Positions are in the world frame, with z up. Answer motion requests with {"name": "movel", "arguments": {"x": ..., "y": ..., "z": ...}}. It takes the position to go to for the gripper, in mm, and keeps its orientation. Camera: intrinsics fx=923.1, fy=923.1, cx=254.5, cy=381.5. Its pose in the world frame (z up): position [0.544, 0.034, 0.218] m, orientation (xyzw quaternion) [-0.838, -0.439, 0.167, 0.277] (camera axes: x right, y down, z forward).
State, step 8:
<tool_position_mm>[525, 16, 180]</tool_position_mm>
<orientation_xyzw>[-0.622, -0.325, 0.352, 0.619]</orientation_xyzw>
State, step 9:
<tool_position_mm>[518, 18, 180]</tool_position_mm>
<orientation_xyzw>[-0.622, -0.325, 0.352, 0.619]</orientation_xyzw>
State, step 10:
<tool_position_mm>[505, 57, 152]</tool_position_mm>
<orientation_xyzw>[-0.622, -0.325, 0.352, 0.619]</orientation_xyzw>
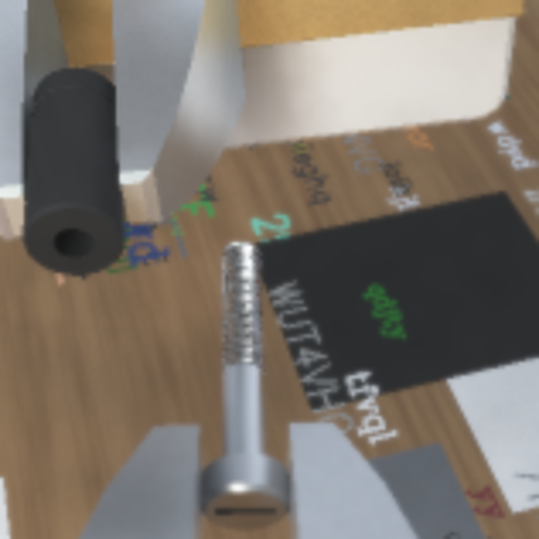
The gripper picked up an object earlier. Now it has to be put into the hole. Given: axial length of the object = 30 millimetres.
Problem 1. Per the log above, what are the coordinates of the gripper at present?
[505, 57, 152]
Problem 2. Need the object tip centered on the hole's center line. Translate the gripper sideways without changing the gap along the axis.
{"name": "movel", "arguments": {"x": 497, "y": 42, "z": 151}}
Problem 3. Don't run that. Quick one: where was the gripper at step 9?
[518, 18, 180]
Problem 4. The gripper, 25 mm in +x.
{"name": "movel", "arguments": {"x": 530, "y": 57, "z": 152}}
